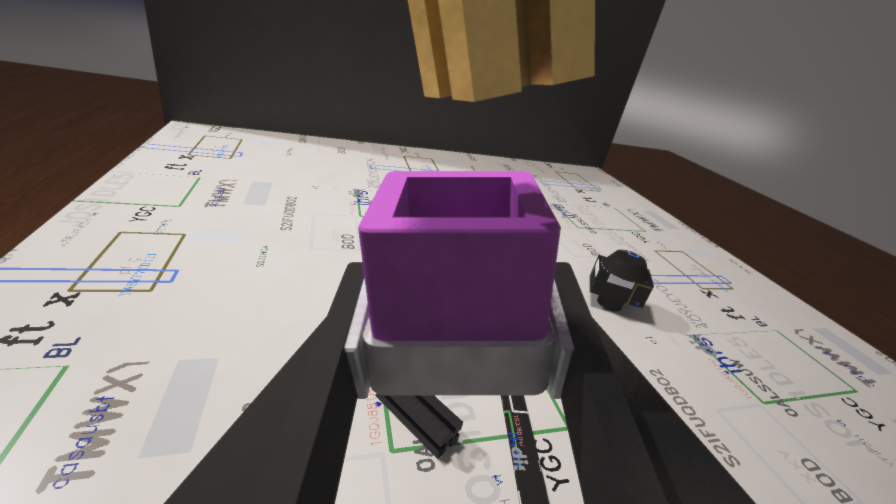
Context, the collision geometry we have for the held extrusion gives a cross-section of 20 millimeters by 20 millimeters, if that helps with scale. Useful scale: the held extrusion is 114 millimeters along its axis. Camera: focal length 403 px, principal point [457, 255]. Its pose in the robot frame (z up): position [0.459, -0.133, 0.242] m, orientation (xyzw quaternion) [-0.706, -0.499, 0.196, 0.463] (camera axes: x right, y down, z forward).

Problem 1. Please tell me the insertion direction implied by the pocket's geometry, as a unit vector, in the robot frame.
[0.11, 0.15, -0.98]

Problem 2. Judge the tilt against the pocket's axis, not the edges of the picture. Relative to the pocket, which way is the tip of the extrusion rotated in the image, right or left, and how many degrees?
Right, 9 degrees

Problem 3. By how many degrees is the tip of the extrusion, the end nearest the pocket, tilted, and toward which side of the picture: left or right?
9° to the right

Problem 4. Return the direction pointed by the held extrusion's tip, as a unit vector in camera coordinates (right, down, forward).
[0.15, 0.88, 0.45]

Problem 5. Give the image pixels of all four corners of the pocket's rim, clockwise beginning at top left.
[407, 177], [511, 177], [526, 217], [392, 217]

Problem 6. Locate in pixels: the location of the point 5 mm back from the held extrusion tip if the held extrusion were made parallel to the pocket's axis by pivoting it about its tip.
[504, 52]

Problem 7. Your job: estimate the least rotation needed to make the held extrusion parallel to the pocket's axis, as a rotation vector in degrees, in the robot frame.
[-7, 4, 0]

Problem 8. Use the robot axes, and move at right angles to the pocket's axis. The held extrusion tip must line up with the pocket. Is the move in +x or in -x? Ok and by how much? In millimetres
-x, 3 mm

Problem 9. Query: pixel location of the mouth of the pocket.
[459, 194]

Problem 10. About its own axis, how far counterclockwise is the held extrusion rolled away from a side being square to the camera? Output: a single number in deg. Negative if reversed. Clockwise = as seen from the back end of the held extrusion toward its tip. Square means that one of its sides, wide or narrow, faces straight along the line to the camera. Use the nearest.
29

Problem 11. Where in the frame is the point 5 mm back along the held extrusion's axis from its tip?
[499, 52]

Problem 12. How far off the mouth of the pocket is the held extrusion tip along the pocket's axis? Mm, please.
18 mm

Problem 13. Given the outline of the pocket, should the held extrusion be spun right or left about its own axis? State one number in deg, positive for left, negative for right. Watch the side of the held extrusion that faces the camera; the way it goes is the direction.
24

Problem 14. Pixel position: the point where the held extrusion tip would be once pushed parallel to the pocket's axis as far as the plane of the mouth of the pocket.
[497, 194]

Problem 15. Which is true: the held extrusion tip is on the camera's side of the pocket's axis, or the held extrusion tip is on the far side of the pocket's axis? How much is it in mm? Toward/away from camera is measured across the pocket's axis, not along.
0 mm

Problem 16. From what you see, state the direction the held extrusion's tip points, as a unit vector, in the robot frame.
[0.19, 0.27, -0.94]
